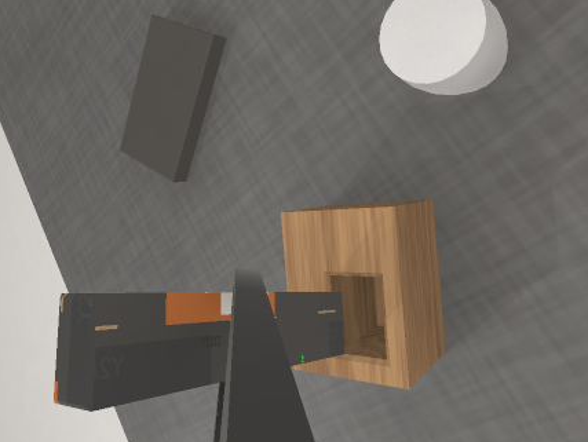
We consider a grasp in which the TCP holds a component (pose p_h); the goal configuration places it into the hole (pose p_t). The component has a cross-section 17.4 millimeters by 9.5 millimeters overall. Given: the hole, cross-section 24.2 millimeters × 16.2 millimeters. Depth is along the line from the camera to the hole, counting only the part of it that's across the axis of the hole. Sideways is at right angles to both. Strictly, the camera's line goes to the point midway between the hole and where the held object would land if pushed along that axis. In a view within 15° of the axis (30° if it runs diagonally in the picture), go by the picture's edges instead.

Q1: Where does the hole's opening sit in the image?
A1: (355, 317)
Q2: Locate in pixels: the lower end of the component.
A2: (329, 321)
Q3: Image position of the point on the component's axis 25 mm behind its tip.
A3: (283, 326)
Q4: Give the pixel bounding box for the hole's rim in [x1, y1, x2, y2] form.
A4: [327, 276, 385, 361]
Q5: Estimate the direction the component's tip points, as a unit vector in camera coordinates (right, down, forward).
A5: [0.61, 0.15, 0.78]
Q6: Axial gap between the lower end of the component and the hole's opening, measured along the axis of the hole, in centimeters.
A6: 0.75 cm
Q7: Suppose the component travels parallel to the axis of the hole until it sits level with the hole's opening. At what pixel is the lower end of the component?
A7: (341, 315)
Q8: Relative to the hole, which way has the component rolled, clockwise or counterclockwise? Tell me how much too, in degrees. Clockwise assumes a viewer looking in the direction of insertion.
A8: Counterclockwise, 3°
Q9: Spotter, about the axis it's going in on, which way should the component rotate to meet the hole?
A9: Clockwise
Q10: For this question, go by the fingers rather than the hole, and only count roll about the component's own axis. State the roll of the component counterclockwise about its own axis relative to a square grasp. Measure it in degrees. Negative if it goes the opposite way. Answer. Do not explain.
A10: 23
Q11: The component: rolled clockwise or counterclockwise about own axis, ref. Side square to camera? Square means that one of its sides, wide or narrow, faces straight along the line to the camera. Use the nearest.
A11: Clockwise
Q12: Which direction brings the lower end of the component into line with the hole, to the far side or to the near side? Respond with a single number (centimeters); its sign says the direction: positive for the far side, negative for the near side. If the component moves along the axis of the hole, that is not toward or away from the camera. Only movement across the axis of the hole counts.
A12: -0.41
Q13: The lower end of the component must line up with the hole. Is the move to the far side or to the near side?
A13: Near side
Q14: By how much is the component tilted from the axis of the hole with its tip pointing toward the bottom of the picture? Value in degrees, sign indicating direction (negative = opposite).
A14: 10
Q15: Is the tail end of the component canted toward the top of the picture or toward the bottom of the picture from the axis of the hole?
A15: Up
